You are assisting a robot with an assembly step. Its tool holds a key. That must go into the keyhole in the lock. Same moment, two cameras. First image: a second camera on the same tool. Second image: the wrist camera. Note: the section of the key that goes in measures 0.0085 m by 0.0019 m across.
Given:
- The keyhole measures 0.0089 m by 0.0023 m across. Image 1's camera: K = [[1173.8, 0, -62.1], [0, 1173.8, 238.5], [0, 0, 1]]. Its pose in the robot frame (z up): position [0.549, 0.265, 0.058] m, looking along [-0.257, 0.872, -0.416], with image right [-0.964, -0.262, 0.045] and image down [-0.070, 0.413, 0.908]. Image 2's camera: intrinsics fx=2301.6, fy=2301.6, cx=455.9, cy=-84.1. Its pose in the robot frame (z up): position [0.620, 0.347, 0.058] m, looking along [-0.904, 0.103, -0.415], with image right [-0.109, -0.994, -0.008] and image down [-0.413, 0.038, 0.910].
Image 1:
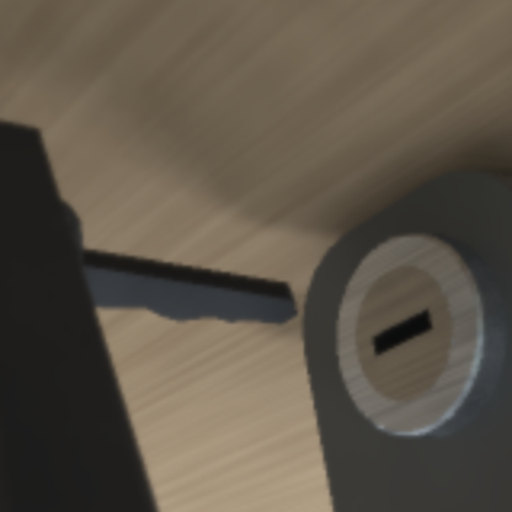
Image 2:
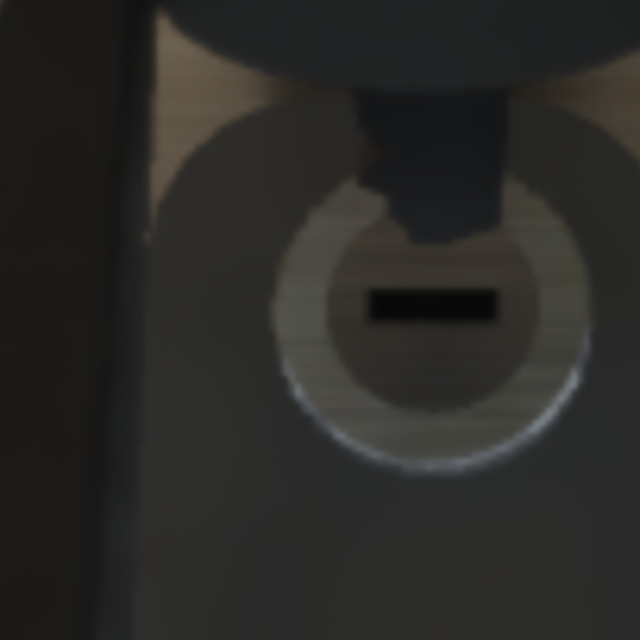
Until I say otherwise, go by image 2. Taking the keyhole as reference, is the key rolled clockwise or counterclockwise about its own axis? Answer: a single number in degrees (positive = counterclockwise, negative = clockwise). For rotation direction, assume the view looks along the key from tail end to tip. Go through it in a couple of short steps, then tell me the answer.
Across its tip, its midline runs from (410, 229) to (451, 228)
Matched to the keyhole, that would run from (410, 228) to (451, 229)
So it's rolled about 1° counterclockwise
Answer: 1
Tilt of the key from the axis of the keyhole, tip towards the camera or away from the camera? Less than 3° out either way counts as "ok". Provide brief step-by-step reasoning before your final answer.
If it were straight, the key would be seen about 17° from end-on
It's seen about 19° from end-on
Its tail end leans 19 - 17 = 2° away from the camera, so its tip points towards the camera
Answer: ok
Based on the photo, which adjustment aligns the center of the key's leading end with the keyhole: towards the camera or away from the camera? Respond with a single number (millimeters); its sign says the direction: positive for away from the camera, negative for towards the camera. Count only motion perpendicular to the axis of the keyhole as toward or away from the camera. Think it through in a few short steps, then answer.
Image 2: tip at (430, 229), keyhole at (432, 306)
Image 1: tip at (288, 311), keyhole at (401, 333)
Let g be the gap along the axis, d the offset away from image 2's camera, and s the offset to the right in image 2
s ≈ 0.4 mm
In image 2 it looks 4.7 mm out along the axis: 0.26 g + 0.97 d = 4.7
In image 1 it looks 10.9 mm out along the axis: 0.75 g + 0.33 d - 0.57 s = 10.9
Solving: g = 14.4 mm, d = 1.0 mm
Answer: -1.0
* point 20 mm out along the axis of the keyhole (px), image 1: (242, 317)
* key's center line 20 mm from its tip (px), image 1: (117, 284)
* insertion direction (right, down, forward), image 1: [0.94, 0.11, 0.33]
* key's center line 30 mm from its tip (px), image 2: (428, 32)
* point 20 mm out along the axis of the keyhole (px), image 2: (423, 218)
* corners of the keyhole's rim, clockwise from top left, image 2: (367, 289), (498, 289), (498, 322), (366, 322)
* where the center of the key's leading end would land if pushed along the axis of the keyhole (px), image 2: (437, 291)
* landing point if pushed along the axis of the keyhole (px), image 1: (401, 323)
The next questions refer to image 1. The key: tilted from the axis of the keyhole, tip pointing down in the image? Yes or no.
yes
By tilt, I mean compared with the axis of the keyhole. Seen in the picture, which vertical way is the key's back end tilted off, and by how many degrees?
Up, 3°
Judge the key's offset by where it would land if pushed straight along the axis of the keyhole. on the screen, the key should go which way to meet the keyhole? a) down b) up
a
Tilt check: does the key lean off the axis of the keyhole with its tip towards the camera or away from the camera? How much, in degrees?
0°
